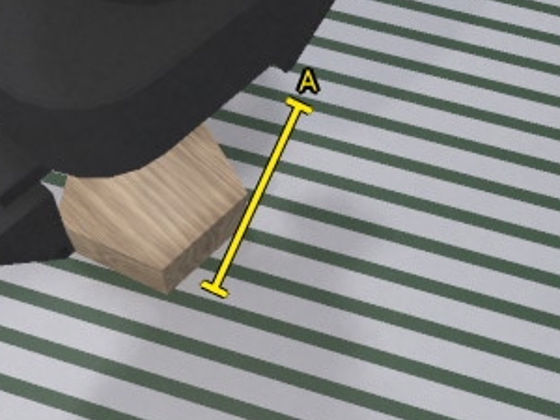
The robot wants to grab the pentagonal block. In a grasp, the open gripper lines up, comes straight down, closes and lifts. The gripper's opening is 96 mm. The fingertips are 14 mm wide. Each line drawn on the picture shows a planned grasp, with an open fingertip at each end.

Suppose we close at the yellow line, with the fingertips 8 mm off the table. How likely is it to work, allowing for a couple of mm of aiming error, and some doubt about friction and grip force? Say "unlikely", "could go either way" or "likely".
unlikely
